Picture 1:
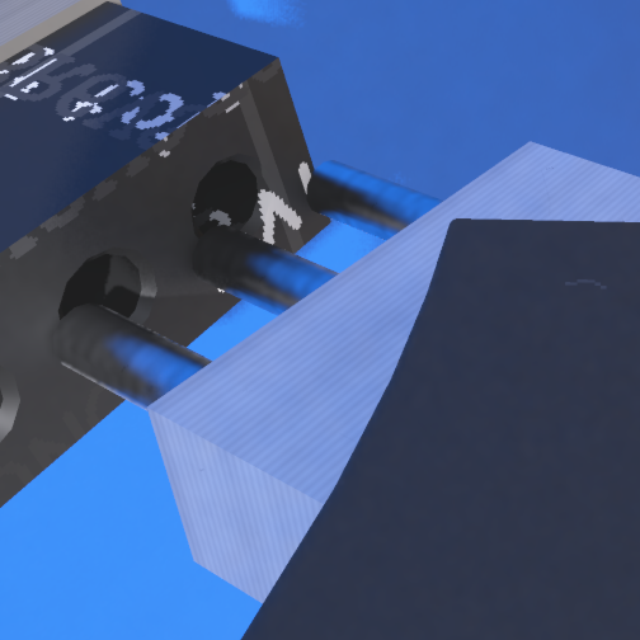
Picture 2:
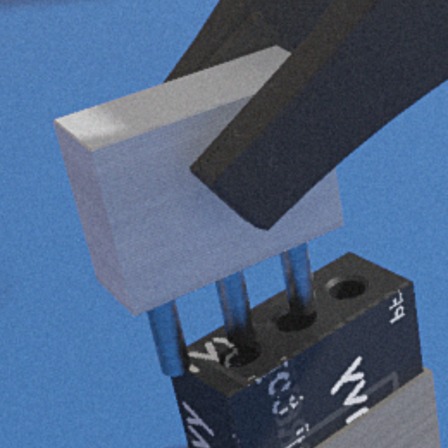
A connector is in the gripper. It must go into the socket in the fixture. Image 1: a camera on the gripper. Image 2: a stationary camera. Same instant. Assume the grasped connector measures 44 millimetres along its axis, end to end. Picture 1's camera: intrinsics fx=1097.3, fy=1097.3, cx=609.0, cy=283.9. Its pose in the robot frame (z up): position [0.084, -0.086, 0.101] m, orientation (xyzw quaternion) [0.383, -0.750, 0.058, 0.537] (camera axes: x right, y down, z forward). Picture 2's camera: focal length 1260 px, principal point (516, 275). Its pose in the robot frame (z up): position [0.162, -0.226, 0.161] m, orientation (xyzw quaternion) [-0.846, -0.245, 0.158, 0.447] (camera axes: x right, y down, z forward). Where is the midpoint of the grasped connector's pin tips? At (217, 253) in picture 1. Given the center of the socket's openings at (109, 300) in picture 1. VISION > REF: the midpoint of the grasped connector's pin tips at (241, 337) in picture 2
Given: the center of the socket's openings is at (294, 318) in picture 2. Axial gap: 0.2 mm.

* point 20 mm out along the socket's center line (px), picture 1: (318, 404)
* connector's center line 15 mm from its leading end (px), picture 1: (363, 319)
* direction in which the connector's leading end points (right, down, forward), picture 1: [-0.85, -0.32, 0.42]
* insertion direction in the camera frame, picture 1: [-0.85, -0.32, 0.42]
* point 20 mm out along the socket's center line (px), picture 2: (276, 217)
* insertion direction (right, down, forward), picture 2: [0.05, 0.83, 0.55]
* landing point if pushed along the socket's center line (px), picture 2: (241, 337)
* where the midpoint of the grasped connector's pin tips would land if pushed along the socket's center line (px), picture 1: (215, 253)
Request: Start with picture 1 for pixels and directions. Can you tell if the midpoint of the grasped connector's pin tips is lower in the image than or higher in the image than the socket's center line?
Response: higher
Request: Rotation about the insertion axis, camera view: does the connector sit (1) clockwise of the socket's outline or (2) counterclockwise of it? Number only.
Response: 1
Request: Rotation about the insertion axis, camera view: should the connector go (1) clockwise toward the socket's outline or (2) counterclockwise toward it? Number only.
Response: 2
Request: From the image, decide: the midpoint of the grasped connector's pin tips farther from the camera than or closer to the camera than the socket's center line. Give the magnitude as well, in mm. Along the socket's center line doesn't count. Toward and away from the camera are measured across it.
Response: farther, 6.9 mm
